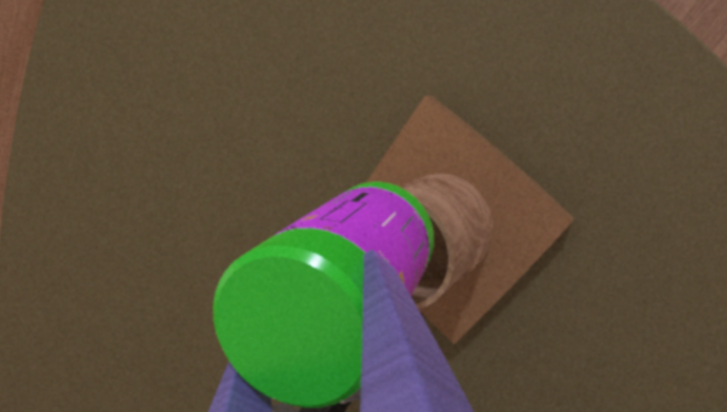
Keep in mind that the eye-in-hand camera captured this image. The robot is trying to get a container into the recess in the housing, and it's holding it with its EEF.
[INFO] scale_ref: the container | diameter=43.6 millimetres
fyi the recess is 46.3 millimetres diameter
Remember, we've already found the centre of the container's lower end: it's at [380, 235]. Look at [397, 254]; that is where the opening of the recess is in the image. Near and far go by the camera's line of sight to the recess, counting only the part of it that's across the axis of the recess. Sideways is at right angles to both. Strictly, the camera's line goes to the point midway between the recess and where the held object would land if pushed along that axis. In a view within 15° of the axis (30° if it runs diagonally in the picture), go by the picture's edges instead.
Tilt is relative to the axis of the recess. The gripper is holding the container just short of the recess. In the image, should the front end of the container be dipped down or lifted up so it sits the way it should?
down

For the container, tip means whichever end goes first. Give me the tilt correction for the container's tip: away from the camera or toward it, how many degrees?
Toward the camera, 9°

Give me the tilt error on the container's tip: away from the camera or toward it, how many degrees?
Away from the camera, 9°

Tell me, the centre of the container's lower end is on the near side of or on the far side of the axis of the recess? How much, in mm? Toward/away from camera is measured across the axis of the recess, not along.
6.5 mm to the near side

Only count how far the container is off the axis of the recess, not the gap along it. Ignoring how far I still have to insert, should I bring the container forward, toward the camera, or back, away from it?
I should bring it back.
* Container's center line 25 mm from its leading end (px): [362, 254]
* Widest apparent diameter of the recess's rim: 107 px
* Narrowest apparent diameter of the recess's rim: 93 px
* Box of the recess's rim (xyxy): [350, 201, 448, 305]
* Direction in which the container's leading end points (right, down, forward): [0.38, -0.38, 0.85]
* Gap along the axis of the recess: 16.4 mm
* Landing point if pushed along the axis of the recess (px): [396, 226]
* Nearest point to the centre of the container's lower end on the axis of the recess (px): [381, 265]
